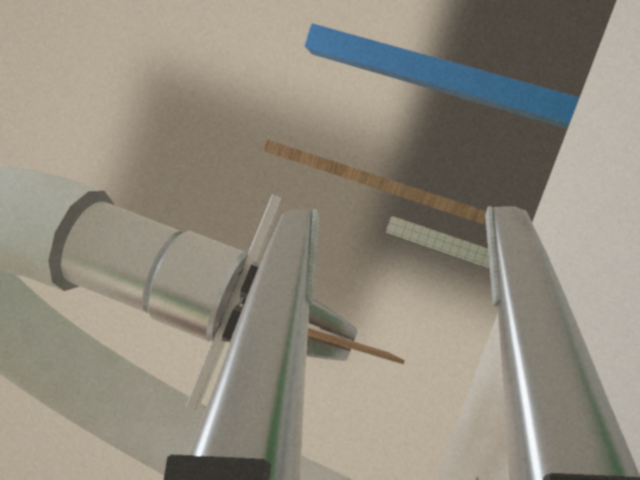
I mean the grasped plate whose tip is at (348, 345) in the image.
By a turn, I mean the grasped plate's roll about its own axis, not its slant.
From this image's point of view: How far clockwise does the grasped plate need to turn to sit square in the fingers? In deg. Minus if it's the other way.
4.6

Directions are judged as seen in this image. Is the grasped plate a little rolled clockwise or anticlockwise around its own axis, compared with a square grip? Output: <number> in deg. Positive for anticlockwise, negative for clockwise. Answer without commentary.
4.6

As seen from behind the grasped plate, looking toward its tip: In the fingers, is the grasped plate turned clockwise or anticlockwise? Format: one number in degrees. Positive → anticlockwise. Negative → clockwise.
-4.6

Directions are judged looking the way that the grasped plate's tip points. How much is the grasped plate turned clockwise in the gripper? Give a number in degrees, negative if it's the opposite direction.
4.6
